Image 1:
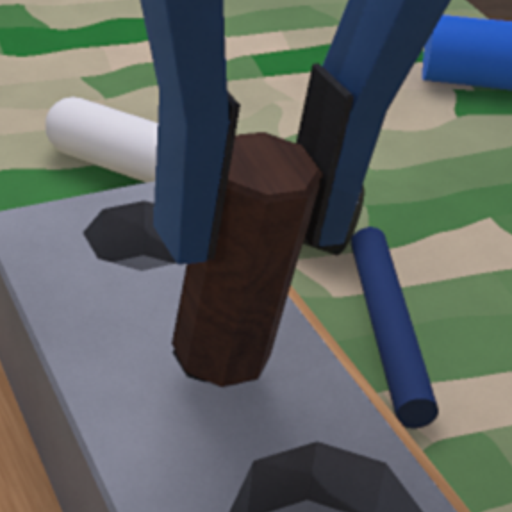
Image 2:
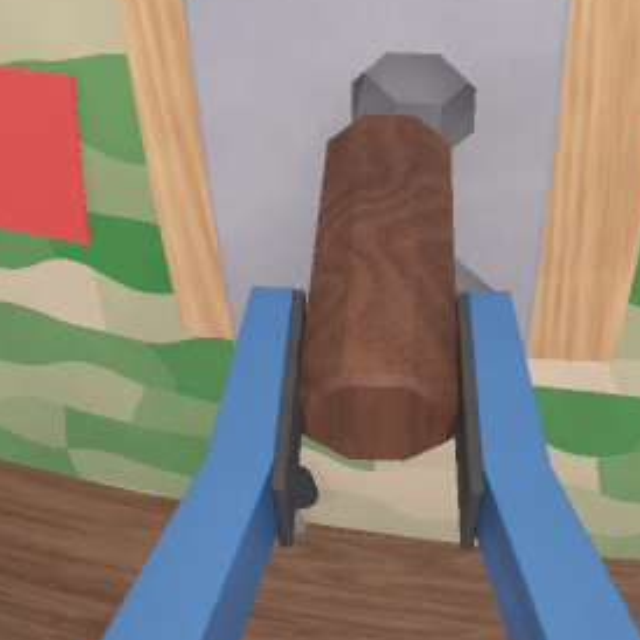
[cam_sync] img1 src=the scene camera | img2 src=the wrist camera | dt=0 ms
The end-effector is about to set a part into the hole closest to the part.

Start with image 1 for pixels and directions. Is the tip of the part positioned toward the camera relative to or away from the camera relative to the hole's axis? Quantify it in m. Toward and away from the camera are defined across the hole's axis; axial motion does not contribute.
0.0067 m toward
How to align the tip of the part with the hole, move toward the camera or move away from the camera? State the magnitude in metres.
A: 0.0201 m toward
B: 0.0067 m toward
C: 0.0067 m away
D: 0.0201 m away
C
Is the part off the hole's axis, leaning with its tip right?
no
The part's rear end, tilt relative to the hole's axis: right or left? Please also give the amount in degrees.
6 deg right
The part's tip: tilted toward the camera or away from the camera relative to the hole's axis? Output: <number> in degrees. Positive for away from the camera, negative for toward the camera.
+4
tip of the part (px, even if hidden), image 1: x=220, y=352
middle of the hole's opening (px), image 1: x=221, y=353
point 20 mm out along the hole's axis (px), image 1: x=227, y=280
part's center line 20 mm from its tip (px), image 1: x=237, y=282
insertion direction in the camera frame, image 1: [-0.04, 0.78, 0.62]
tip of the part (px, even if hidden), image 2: x=389, y=158
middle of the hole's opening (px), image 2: x=413, y=107
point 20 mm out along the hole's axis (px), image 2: x=402, y=181
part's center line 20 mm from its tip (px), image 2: x=384, y=251
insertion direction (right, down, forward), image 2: [0.10, -0.60, 0.80]
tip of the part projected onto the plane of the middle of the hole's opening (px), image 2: x=392, y=137
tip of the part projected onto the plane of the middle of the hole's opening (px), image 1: x=218, y=374
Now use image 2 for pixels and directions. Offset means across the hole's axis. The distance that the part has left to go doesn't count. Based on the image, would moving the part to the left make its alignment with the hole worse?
Yes
